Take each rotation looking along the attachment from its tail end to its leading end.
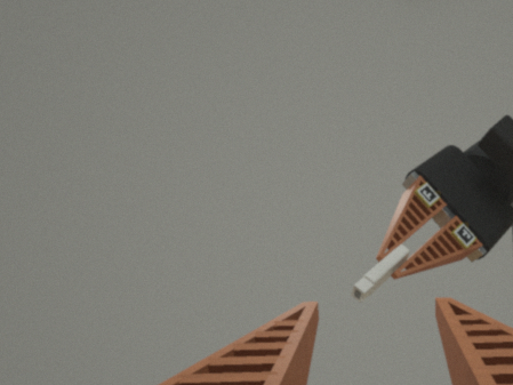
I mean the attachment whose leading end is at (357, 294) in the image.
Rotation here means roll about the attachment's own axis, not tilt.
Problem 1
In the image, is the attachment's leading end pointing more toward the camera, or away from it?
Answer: toward
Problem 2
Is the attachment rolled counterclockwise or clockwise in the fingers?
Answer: clockwise
